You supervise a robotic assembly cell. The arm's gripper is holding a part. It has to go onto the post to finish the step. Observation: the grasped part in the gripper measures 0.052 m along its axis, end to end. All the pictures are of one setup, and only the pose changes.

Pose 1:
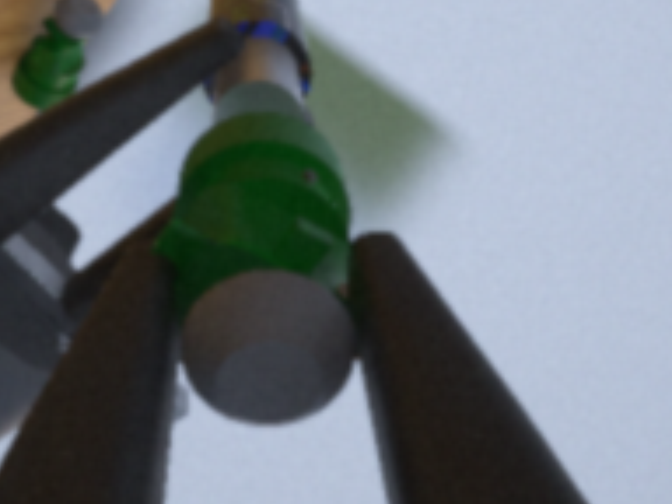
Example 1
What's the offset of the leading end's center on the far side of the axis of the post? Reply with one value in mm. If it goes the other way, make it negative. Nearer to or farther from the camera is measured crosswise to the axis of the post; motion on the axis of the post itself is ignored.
0.0
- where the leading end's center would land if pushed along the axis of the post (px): [258, 124]
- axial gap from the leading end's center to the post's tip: 26.9 mm

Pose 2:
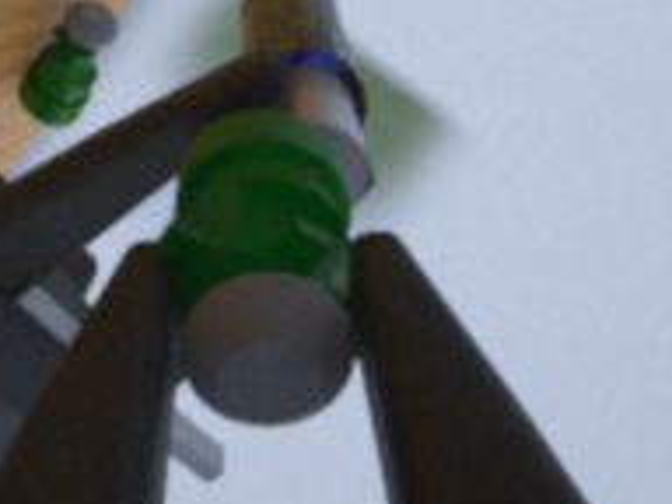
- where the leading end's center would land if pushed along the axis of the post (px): [260, 177]
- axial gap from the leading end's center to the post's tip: 2.7 mm
